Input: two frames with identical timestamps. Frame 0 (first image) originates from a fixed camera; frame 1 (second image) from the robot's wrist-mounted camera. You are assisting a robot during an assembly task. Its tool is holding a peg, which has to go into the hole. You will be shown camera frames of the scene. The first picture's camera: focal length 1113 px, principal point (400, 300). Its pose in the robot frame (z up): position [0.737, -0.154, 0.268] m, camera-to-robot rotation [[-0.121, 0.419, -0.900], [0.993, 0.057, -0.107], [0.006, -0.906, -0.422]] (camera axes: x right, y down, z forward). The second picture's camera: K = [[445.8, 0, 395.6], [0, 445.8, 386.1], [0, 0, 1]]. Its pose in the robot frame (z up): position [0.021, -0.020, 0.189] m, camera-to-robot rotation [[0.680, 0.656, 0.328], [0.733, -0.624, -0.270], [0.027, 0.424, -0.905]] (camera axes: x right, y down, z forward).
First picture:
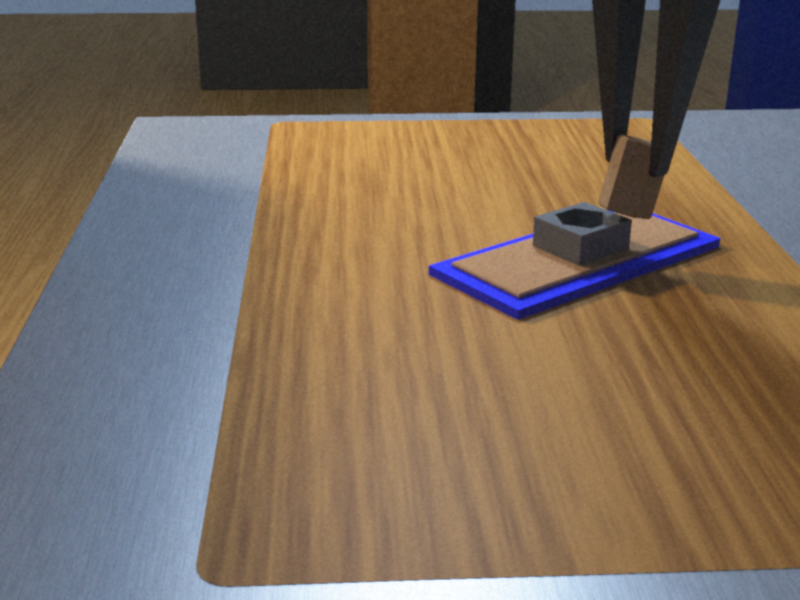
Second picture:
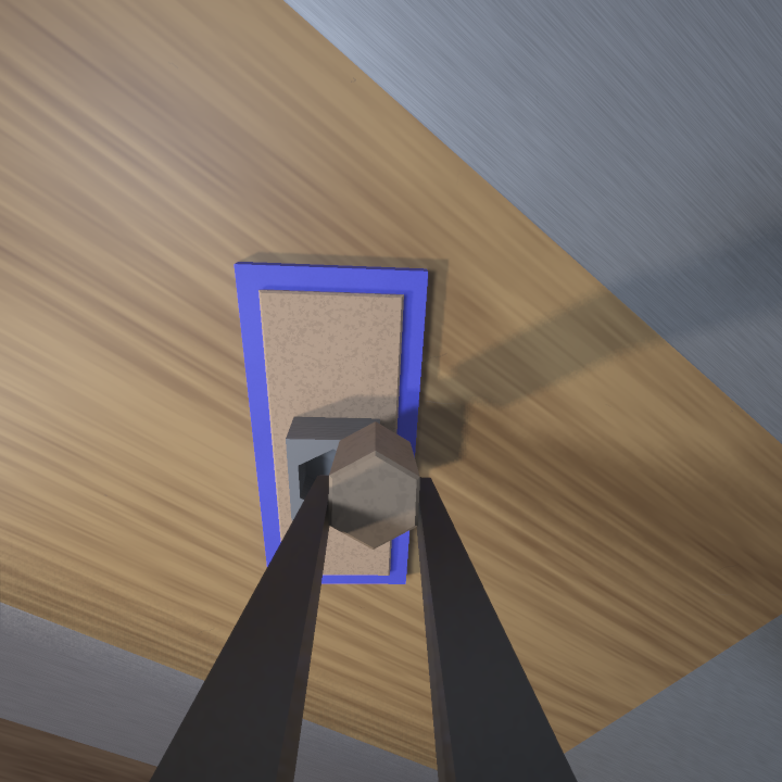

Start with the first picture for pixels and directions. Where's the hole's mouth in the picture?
(583, 218)
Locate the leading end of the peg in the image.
(623, 212)
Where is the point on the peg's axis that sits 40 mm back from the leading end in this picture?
(643, 147)
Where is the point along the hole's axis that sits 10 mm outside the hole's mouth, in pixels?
(584, 202)
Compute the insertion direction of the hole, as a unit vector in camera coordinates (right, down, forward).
[-0.01, 0.91, 0.42]
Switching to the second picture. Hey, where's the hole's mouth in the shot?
(333, 482)
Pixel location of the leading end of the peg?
(374, 460)
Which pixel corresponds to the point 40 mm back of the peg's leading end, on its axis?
(374, 497)
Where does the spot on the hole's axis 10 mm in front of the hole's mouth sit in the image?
(331, 497)
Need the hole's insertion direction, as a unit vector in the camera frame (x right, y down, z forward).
[-0.03, -0.42, 0.91]
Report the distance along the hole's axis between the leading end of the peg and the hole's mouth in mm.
5.5 mm
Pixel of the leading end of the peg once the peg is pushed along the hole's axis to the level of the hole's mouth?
(374, 452)
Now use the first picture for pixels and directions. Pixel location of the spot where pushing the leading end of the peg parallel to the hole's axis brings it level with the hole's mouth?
(623, 220)
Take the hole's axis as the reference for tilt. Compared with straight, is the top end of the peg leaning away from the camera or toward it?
Away
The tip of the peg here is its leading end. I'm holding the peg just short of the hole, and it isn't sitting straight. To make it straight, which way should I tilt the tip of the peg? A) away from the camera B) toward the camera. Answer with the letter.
A
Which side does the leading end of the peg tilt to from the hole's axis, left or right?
left
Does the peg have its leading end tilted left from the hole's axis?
yes
